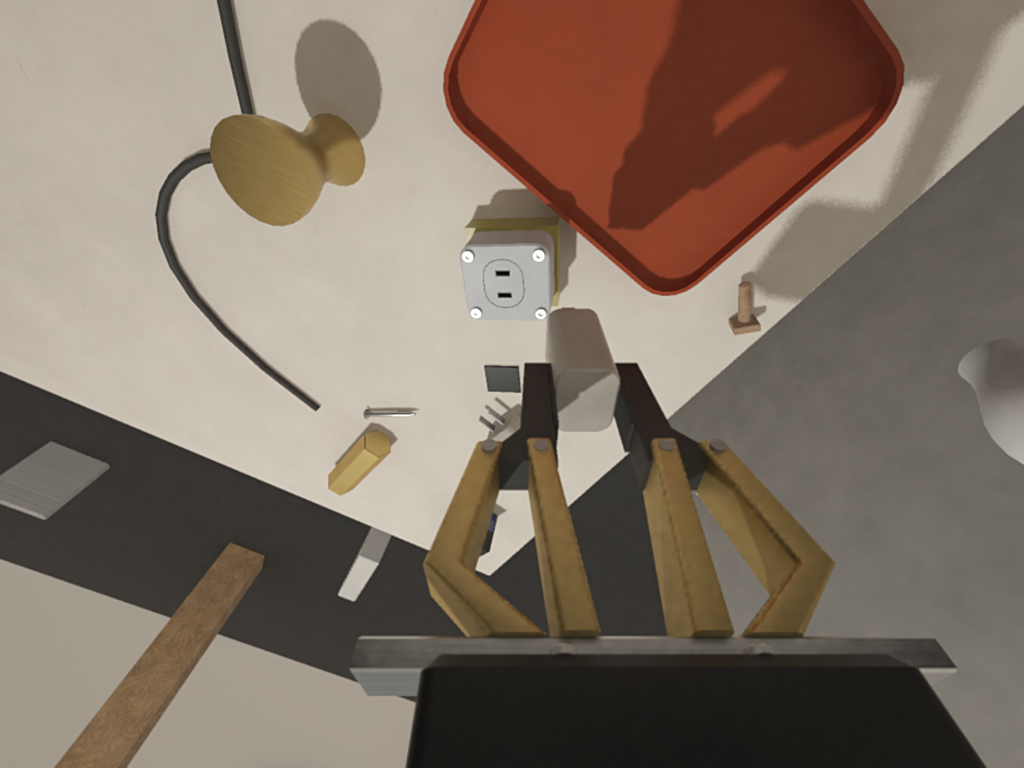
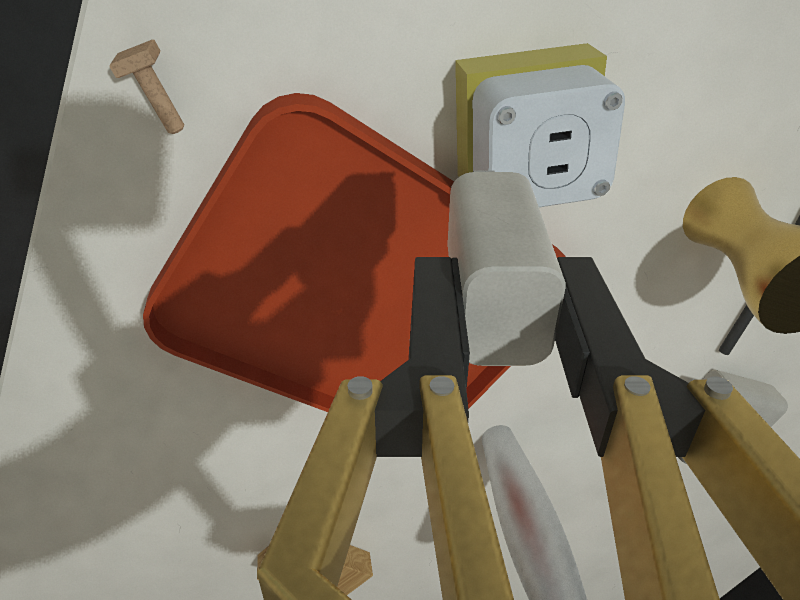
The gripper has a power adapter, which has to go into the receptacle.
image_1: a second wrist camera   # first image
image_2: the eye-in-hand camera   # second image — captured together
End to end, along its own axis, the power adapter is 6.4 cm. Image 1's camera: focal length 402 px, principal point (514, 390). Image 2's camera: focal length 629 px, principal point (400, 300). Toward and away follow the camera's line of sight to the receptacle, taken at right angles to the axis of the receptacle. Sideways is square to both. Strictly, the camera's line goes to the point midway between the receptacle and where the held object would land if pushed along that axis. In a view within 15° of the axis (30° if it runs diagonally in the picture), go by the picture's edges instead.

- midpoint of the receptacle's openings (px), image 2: (559, 153)
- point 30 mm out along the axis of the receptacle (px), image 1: (492, 309)
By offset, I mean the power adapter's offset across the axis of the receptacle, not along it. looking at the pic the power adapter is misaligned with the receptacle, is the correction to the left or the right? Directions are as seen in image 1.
to the left
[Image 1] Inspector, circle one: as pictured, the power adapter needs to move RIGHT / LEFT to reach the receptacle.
Left
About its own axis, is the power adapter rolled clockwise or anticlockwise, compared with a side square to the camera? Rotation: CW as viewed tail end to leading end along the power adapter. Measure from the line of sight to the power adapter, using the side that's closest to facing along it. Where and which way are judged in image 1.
clockwise
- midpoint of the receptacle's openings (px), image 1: (503, 284)
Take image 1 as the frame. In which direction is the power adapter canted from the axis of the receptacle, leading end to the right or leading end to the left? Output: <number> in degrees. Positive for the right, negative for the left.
-9
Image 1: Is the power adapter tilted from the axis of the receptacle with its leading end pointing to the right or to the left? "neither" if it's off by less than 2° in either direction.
left
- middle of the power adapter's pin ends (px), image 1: (567, 320)
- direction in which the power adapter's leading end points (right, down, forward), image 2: [0.00, -0.61, 0.79]
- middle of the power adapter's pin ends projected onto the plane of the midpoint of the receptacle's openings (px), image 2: (459, 152)
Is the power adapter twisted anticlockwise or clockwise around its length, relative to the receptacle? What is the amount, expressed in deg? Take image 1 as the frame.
4° clockwise
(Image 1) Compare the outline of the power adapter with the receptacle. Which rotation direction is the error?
Clockwise
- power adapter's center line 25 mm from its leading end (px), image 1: (572, 347)
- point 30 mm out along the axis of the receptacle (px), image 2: (593, 191)
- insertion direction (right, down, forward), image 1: [0.17, -0.62, 0.77]
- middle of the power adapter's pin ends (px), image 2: (482, 191)
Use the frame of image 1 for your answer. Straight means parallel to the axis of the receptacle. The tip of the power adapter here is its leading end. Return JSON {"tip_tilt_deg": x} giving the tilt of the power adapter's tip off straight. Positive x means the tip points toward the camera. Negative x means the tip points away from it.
{"tip_tilt_deg": -3}
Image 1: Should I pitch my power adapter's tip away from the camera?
No.
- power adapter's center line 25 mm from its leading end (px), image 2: (491, 233)
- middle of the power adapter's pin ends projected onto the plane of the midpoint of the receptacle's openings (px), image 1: (570, 294)
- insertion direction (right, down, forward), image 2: [-0.17, -0.59, 0.79]
